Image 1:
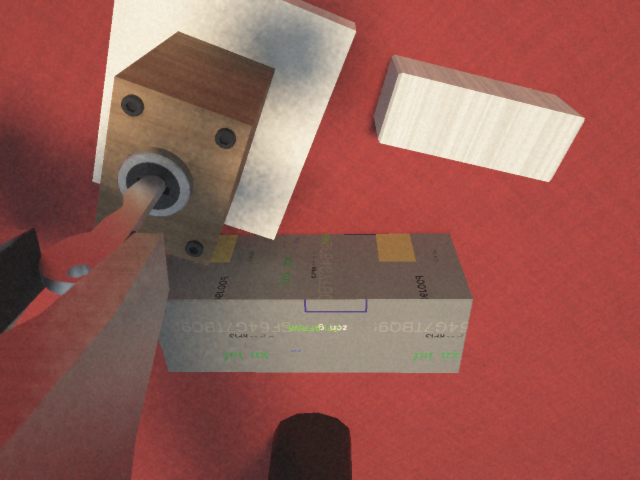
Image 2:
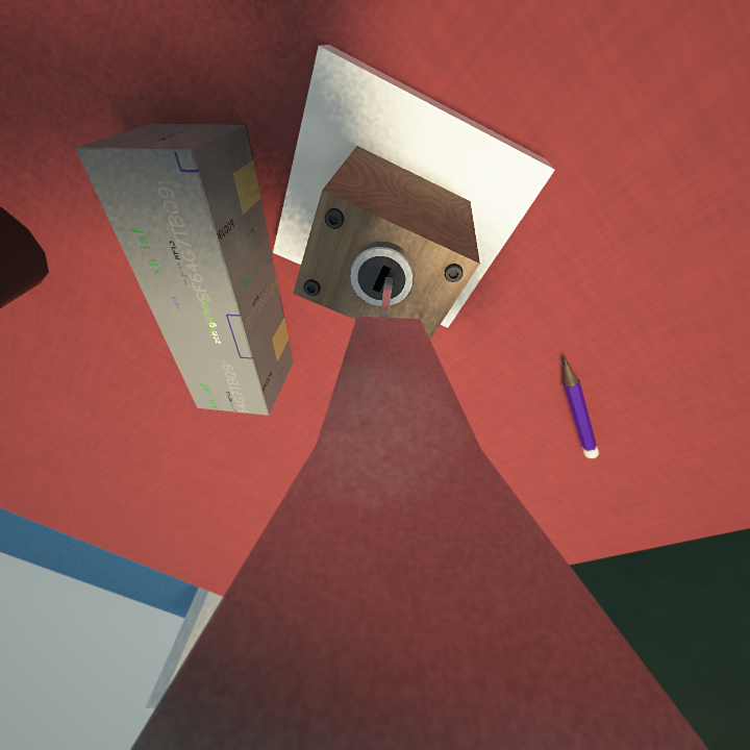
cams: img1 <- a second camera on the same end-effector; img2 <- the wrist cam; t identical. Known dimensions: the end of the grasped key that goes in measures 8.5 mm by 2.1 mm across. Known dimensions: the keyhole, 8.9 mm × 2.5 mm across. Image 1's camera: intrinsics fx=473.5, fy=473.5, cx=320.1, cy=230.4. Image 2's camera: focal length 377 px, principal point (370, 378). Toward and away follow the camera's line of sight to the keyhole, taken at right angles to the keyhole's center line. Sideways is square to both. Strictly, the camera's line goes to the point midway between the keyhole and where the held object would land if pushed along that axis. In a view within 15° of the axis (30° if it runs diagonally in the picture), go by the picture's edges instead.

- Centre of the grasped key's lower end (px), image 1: (152, 179)
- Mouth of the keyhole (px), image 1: (153, 186)
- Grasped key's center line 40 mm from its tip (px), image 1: (88, 266)
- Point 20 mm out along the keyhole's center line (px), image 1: (125, 226)
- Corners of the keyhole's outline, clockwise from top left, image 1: (137, 177), (170, 188), (168, 195), (135, 185)
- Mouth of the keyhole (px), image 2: (381, 279)
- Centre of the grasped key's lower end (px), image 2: (389, 281)
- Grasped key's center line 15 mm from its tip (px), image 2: (385, 309)
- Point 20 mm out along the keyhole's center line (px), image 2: (371, 315)
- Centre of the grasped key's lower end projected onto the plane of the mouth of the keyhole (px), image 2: (389, 280)
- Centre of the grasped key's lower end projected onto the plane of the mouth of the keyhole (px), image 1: (152, 178)
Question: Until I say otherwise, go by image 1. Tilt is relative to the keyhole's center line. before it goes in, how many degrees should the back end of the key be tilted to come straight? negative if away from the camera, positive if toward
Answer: -3°
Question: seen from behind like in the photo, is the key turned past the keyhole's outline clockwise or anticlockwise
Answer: anticlockwise
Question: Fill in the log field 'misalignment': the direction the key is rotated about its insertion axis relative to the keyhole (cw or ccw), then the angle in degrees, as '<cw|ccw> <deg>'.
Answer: ccw 18
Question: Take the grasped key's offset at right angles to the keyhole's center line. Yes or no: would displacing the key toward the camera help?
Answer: No
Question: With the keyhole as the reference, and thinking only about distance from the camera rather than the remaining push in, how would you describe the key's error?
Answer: Closer to the camera than the target
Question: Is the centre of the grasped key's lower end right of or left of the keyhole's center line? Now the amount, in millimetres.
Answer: Left, 1.2 mm
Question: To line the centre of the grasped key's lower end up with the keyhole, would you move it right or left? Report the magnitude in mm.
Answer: Right, 1.2 mm
